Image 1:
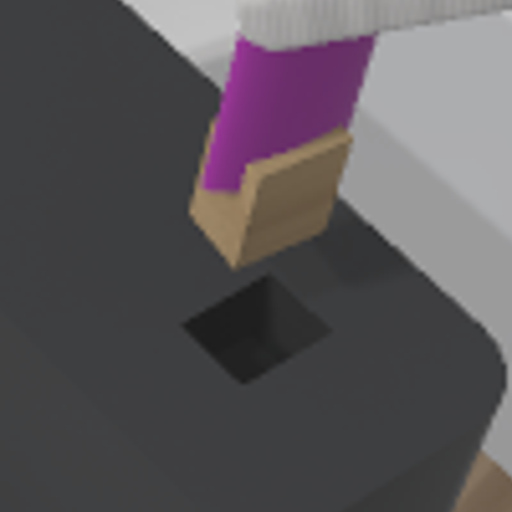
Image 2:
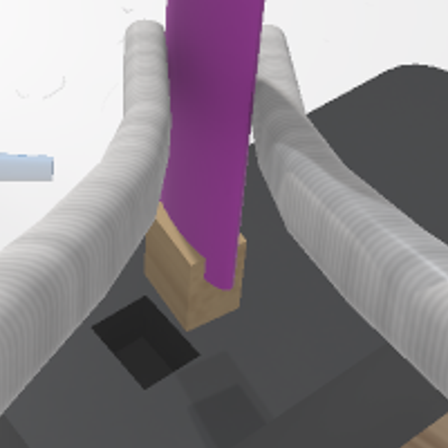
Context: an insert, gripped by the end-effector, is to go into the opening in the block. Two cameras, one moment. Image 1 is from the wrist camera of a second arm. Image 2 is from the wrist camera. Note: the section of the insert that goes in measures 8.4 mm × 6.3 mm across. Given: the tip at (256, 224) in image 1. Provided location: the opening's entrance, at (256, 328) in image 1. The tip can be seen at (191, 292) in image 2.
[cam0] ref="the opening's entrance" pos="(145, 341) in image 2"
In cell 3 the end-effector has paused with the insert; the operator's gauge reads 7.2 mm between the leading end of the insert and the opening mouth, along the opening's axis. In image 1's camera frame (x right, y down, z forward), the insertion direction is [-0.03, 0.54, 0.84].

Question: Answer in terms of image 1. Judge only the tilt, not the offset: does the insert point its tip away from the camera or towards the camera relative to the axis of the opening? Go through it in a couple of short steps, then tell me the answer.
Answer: If it were straight, the insert would be seen about 44° from end-on
It's seen about 42° from end-on
Its back end leans 44 - 42 = 2° towards the camera, so its tip points away from the camera
Final answer: away
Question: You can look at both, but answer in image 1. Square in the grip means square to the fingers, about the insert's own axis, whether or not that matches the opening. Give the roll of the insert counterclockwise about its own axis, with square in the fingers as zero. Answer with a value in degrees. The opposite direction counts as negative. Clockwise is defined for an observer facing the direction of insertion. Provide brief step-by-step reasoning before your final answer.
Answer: Across its tip, its midline runs from (234, 198) to (278, 251)
Square in the fingers, that would run from (253, 195) to (259, 254)
So it's rolled about 30° counterclockwise
Final answer: 30
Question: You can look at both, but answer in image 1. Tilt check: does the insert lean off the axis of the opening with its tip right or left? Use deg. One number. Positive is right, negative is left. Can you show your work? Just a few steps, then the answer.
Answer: Tip at (256, 224)
10 mm back along its center line: (280, 136)
If it were straight, that would be at (282, 134)
The difference has a component of 1.1 px left
At about 13.58 px/mm, that's 1.1 / 13.58 = 0.1 mm
Its back end leans asin(0.1 / 10) = 1° that way, so its tip points right
Final answer: 1
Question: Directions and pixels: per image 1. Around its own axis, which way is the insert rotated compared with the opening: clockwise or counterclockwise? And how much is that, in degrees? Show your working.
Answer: Across its tip, its midline runs from (234, 198) to (278, 251)
Matched to the opening, that would run from (230, 200) to (282, 249)
So it's rolled about 8° clockwise
Final answer: clockwise, 8°
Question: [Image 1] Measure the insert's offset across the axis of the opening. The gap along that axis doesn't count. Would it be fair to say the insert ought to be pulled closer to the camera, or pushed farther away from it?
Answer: pulled
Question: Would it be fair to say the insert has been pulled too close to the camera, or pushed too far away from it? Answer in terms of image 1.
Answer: pushed
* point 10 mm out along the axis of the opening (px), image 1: (282, 243)
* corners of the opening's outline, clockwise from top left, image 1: (179, 325), (269, 272), (333, 331), (242, 386)
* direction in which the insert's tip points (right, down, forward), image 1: [-0.01, 0.52, 0.85]
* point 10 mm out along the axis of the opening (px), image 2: (150, 282)
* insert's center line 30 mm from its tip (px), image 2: (207, 77)
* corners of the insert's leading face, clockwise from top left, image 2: (146, 276), (195, 255), (236, 309), (186, 332)
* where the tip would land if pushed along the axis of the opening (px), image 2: (185, 333)
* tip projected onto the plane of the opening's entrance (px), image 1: (238, 285)
